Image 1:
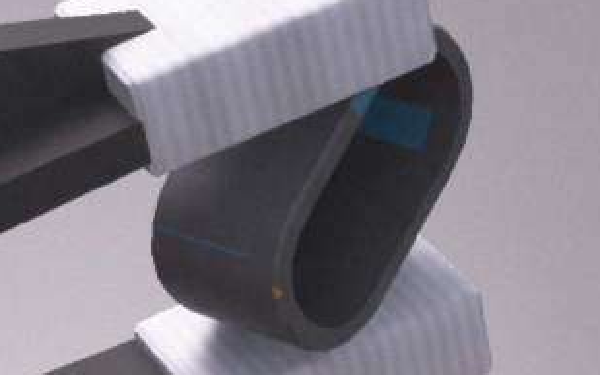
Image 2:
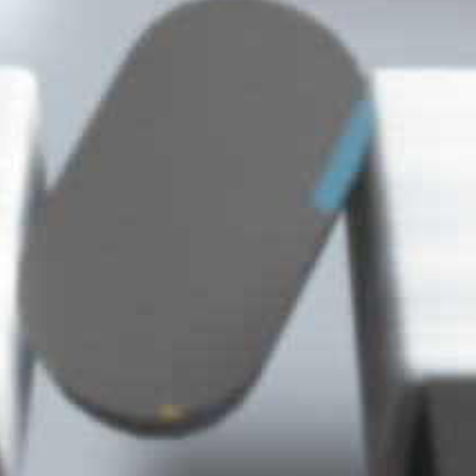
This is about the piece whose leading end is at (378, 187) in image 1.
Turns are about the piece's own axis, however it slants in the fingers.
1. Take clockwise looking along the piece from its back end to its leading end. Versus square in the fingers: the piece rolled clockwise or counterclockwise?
Clockwise

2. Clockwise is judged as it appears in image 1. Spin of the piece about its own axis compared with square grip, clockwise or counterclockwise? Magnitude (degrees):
26 degrees counterclockwise

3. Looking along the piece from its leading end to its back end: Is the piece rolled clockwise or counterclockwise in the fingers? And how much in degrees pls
26 degrees counterclockwise

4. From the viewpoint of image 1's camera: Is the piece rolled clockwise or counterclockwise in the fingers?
Counterclockwise

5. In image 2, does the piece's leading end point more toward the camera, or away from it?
Away
